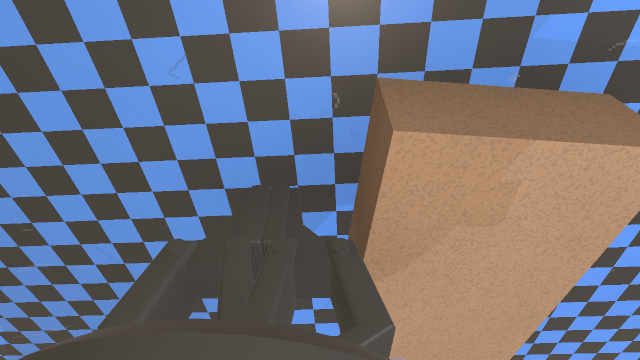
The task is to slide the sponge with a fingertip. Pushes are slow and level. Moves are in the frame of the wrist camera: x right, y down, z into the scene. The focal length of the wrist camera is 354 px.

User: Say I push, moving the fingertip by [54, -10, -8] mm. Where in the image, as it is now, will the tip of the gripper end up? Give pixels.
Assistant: [445, 174]

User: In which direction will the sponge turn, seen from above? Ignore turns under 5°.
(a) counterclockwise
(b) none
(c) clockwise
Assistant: c
